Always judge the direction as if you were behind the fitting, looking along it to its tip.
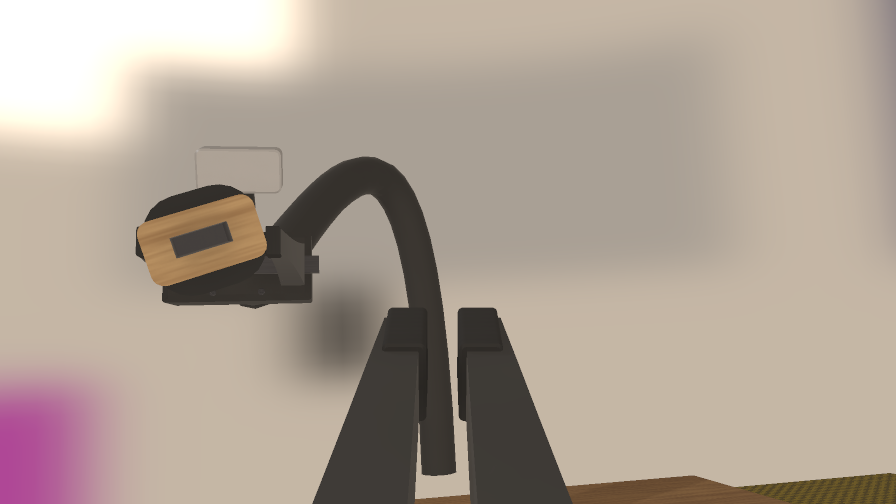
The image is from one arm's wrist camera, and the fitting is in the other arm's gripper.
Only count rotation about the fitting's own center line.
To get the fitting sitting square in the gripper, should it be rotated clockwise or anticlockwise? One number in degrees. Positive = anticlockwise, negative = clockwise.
17
